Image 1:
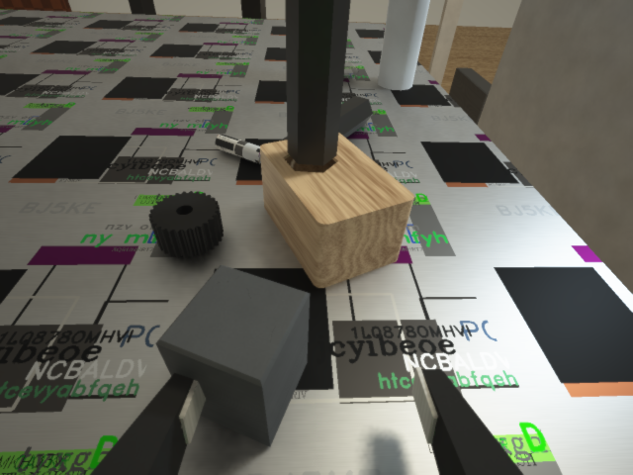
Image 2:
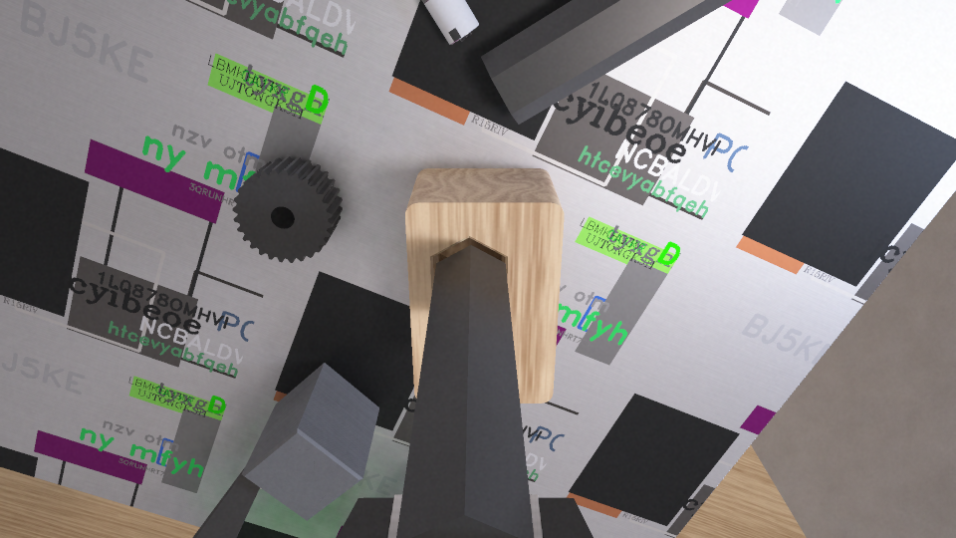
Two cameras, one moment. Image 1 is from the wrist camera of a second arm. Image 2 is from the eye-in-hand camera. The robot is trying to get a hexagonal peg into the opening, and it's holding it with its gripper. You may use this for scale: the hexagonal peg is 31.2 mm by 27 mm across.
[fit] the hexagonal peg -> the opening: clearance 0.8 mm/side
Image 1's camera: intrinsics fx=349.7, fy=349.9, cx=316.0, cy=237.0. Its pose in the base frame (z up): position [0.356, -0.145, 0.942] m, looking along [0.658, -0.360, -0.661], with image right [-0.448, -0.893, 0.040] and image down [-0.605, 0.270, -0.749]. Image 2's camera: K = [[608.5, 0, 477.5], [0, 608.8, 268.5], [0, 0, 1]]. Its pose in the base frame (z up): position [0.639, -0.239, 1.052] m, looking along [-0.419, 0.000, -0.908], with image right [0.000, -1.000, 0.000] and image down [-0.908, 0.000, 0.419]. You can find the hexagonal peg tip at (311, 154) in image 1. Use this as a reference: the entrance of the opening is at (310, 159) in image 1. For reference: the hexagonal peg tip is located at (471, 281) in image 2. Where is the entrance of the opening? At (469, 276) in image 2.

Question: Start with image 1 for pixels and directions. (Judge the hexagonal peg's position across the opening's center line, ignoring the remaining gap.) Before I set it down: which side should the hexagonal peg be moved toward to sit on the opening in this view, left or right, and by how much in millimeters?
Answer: Left, 0.7 millimeters
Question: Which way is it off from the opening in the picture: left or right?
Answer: Right
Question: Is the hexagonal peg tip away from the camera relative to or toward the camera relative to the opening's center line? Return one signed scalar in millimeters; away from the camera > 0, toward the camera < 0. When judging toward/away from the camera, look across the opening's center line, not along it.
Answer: +0.2
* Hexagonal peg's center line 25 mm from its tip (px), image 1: (313, 115)
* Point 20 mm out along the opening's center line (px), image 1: (311, 129)
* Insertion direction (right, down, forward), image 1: [-0.04, 0.75, 0.66]
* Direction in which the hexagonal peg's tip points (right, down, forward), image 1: [-0.04, 0.75, 0.66]
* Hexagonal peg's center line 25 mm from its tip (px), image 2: (470, 312)
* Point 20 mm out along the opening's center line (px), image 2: (468, 300)
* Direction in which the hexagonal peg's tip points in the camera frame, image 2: [0.00, -0.42, 0.91]
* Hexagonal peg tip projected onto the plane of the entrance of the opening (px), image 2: (471, 277)
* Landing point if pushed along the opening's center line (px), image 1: (311, 159)
